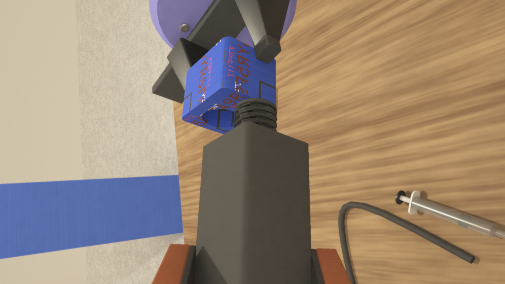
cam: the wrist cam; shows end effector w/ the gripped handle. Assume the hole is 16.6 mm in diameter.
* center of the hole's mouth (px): (221, 118)
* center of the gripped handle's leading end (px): (255, 108)
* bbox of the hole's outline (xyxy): [202, 109, 241, 127]
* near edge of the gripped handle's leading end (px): (257, 98)
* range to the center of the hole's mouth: 16.4 cm
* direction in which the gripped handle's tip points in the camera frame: [0.03, -0.91, 0.42]
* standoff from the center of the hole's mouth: 5 mm
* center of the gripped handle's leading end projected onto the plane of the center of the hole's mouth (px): (256, 96)
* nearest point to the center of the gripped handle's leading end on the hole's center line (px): (220, 129)

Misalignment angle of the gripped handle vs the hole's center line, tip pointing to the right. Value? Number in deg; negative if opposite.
0

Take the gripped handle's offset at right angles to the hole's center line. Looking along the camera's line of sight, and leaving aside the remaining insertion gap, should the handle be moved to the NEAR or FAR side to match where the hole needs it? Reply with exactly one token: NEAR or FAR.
FAR

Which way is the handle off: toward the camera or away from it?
Toward the camera, 20 mm.
